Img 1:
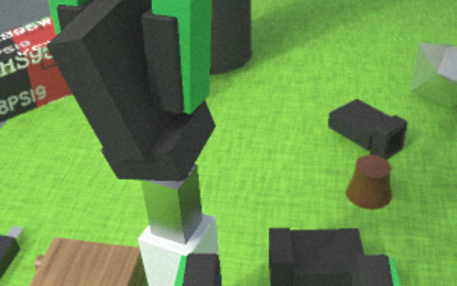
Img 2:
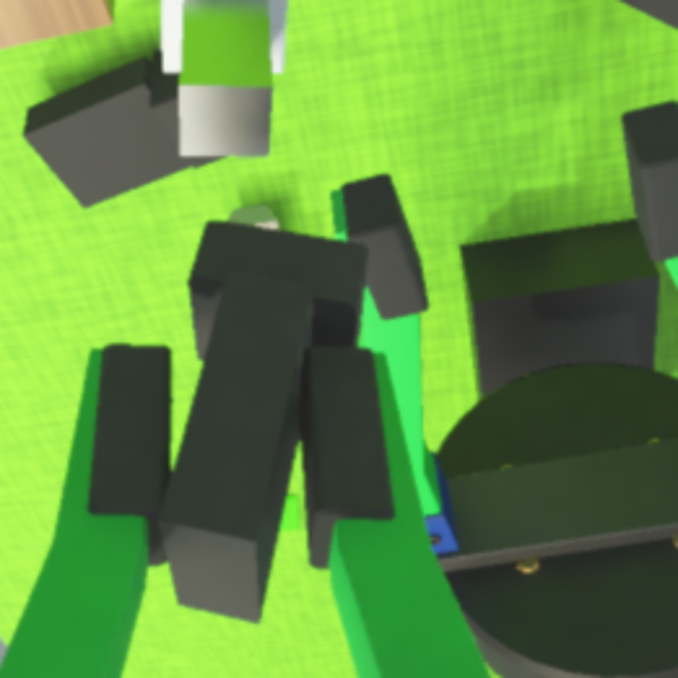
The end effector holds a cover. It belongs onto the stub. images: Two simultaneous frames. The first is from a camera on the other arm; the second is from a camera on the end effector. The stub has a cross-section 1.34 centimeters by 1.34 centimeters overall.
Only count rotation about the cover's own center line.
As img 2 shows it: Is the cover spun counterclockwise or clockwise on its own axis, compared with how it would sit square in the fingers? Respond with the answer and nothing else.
counterclockwise
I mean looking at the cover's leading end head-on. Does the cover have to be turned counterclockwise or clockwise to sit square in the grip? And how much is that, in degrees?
counterclockwise, 4°
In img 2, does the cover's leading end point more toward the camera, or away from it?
away
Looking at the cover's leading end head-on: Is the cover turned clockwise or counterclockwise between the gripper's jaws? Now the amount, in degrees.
clockwise, 4°
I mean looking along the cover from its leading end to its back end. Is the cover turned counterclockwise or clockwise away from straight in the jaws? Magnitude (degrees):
clockwise, 4°
